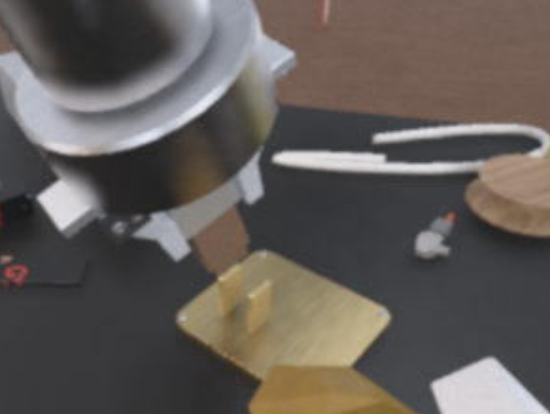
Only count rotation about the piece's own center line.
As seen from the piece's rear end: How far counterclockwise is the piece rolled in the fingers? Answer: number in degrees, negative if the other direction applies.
0
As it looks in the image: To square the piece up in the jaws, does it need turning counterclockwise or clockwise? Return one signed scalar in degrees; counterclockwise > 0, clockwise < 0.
0
